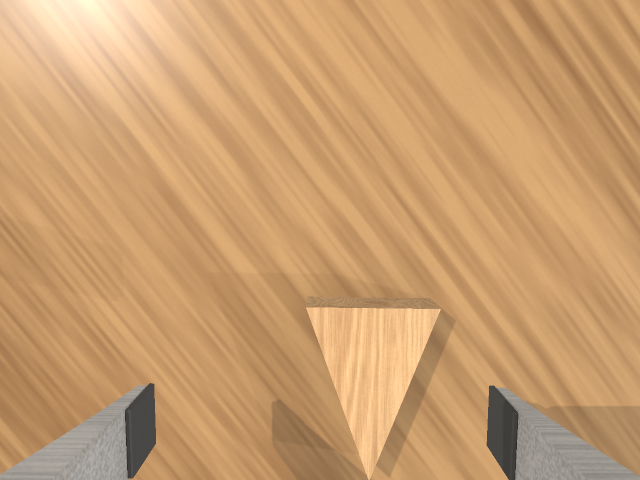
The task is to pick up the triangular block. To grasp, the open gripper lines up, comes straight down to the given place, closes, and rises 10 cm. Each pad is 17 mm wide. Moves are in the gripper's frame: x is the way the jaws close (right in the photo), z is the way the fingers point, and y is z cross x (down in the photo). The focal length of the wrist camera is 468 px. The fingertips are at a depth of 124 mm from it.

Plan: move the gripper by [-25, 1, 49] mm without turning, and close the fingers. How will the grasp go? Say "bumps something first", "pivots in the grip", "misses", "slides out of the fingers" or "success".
bumps something first

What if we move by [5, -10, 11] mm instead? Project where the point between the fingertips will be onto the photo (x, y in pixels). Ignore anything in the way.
[340, 361]

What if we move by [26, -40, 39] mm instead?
[399, 246]

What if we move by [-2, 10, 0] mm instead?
[312, 448]

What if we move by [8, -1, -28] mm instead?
[357, 471]

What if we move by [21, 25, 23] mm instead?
[387, 455]

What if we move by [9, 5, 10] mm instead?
[350, 415]
